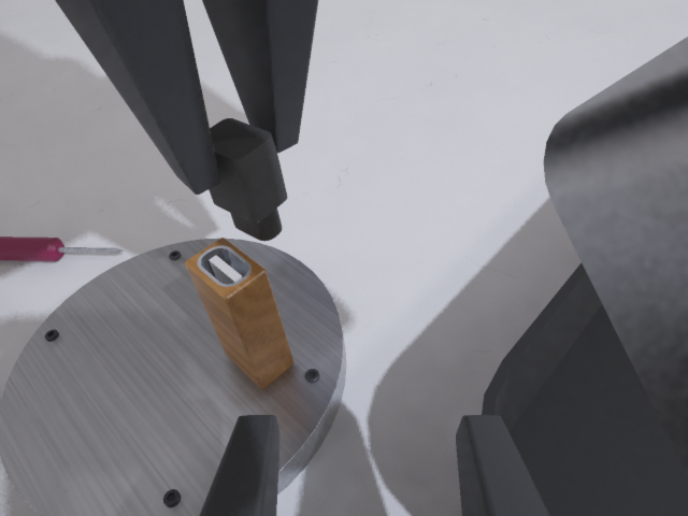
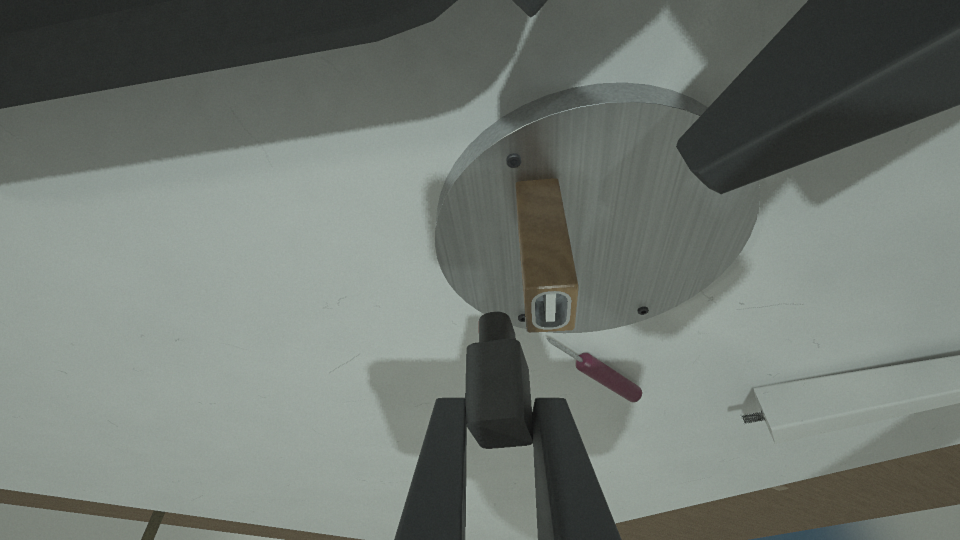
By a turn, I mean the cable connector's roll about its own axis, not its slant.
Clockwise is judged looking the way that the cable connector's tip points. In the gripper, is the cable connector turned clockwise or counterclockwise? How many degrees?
counterclockwise, 13.7 deg
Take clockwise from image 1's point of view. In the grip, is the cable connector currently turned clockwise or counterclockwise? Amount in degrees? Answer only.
counterclockwise, 13.7 deg
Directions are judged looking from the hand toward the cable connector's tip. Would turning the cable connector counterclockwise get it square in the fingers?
no
